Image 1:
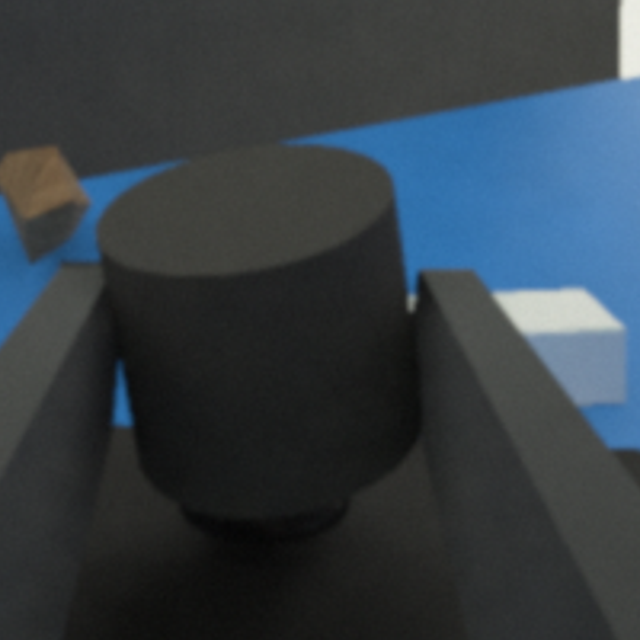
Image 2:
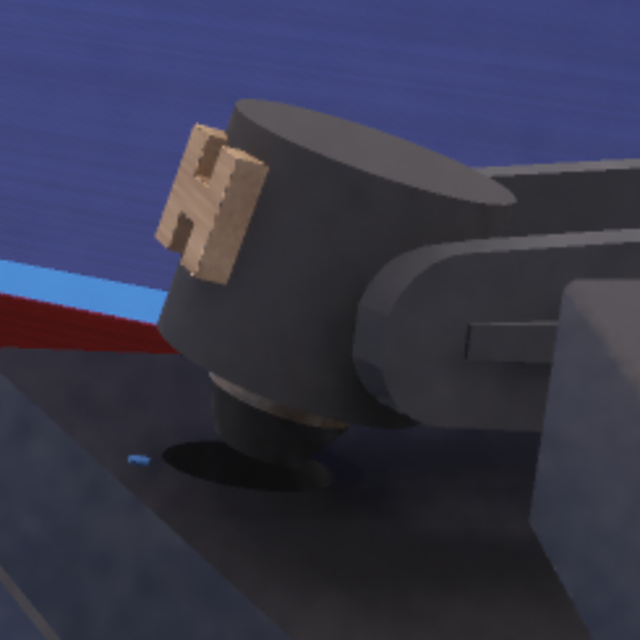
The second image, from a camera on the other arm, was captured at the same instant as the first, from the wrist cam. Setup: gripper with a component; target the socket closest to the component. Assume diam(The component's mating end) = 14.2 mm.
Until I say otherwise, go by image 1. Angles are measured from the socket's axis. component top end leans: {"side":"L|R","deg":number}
{"side":"L","deg":8.6}
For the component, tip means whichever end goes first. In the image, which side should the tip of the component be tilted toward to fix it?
Left
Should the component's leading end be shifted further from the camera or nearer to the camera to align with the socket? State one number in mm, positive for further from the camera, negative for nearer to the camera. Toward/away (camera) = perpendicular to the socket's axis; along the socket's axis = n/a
2.7
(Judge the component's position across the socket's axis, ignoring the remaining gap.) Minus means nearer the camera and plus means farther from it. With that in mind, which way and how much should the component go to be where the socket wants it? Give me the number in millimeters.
+2.7 mm
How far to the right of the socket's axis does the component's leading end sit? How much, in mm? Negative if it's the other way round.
2.8
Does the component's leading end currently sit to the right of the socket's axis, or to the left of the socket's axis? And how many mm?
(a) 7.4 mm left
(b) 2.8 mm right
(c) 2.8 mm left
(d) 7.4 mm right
b
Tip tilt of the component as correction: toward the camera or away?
As correction, the tip should be tilted 9.0° toward the camera.
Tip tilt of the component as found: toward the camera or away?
As found, the tip is tilted 9.0° away from the camera.
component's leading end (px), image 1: (293, 502)
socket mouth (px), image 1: (263, 500)
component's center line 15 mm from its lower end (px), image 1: (269, 355)
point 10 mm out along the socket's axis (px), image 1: (264, 396)
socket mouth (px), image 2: (248, 465)
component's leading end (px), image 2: (260, 445)
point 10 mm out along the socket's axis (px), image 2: (263, 362)
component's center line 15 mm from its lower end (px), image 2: (316, 301)
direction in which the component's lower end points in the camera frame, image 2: [-0.29, 0.89, 0.34]
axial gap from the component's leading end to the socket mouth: 1.1 mm
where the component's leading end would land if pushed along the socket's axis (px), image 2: (259, 456)
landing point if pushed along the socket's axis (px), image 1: (293, 514)
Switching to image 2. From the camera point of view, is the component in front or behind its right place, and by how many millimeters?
Behind, 3.7 mm
